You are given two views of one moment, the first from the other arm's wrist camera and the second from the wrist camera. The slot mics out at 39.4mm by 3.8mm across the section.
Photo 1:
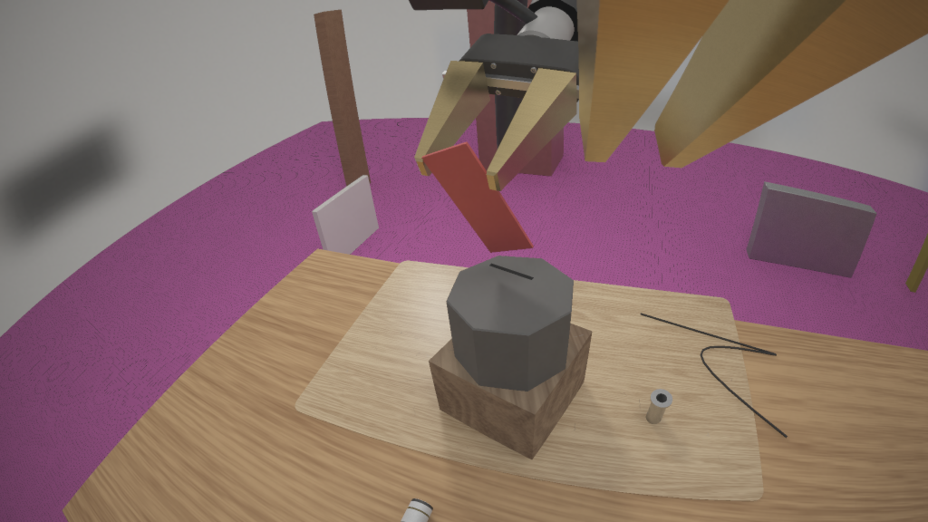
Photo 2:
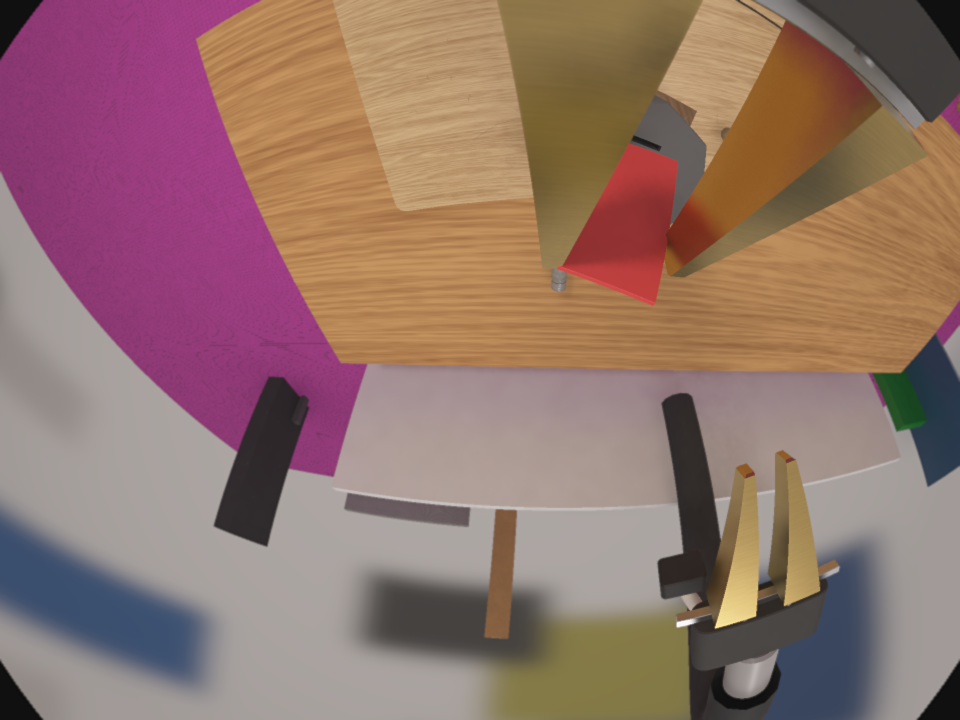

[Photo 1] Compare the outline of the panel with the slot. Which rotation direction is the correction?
Clockwise
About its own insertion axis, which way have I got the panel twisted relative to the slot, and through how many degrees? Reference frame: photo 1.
Counterclockwise, through 10 degrees.
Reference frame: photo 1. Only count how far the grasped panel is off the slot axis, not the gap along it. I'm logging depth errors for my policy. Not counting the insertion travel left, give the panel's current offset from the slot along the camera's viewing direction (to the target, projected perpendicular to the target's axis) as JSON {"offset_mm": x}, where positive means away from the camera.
{"offset_mm": -1.0}
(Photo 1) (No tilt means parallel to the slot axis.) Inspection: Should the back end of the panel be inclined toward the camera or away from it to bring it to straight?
The back end should be inclined 9° away from the camera.
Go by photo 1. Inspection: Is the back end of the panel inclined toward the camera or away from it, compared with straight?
The back end is inclined 9° toward the camera.
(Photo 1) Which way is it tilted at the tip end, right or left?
right
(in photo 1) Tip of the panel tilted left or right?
Right
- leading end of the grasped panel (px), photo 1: [511, 249]
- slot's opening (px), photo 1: [510, 271]
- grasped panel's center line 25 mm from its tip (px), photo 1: [495, 226]
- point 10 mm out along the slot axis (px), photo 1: [510, 260]
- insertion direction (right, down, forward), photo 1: [0.08, 0.82, 0.57]
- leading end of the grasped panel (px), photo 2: [643, 150]
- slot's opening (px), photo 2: [631, 137]
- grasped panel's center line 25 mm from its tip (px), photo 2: [637, 175]
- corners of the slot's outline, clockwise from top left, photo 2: [600, 123], [661, 146], [659, 151], [598, 129]
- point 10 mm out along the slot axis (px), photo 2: [636, 142]
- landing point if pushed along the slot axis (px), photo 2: [633, 138]
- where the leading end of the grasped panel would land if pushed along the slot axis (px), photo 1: [512, 272]
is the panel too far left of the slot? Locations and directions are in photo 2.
no
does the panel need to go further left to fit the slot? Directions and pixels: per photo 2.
yes
